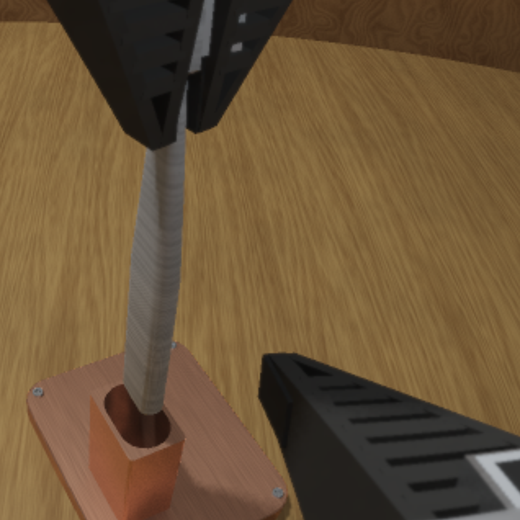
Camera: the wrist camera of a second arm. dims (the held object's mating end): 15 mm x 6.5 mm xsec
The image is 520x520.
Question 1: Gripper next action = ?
It's lined up and straight, so push it straight in.
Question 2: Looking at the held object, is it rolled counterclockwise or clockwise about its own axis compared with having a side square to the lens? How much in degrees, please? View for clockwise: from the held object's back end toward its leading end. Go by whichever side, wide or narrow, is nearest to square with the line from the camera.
32.6 degrees counterclockwise
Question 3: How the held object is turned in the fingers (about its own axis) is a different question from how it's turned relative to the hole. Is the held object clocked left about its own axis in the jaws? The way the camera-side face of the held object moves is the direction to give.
Yes
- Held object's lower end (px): [141, 401]
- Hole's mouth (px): [137, 414]
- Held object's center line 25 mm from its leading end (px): [148, 338]
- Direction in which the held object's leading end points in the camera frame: [-0.01, 0.72, 0.69]
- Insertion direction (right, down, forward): [-0.02, 0.73, 0.69]
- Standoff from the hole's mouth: 0.67 cm
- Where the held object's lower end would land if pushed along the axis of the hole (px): [140, 416]
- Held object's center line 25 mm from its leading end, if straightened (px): [149, 338]
